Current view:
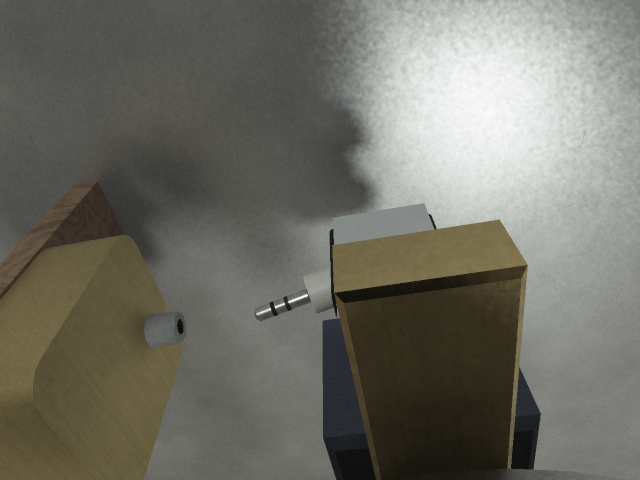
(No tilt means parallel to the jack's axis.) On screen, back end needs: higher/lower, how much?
Lower, 12.0°
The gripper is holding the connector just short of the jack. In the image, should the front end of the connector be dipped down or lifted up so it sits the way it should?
up
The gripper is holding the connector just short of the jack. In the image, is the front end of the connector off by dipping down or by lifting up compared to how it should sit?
down
